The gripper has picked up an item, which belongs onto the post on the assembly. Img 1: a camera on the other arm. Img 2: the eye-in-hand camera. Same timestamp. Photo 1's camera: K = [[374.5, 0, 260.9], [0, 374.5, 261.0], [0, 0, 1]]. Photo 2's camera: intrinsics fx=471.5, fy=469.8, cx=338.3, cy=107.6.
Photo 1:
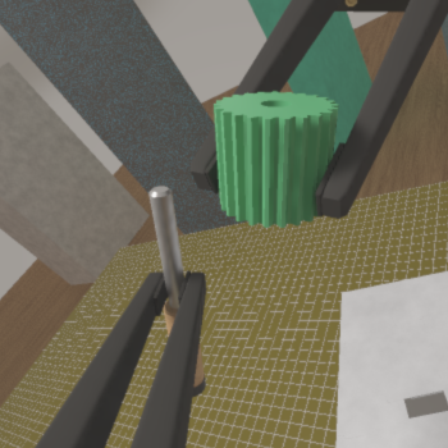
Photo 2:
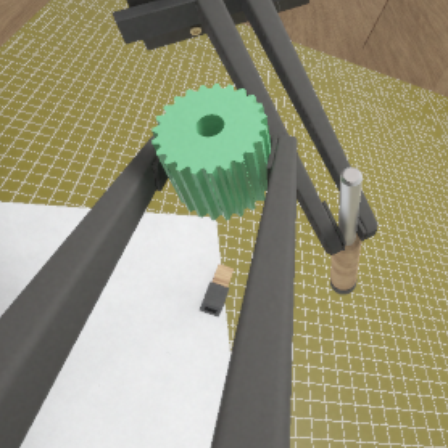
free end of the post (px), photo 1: [159, 189]
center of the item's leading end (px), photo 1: [273, 201]
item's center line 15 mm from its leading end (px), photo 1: [275, 136]
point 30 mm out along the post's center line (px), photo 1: [138, 60]
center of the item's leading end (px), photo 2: [226, 175]
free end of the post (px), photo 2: [351, 175]
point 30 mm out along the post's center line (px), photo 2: [357, 102]
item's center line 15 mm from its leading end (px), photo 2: [215, 142]
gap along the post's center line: 2.4 mm
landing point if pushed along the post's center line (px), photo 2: [227, 180]
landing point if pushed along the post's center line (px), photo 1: [273, 210]
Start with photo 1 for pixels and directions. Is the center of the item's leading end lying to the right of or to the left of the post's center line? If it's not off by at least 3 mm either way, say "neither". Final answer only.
right
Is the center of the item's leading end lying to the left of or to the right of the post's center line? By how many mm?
27.6 mm right
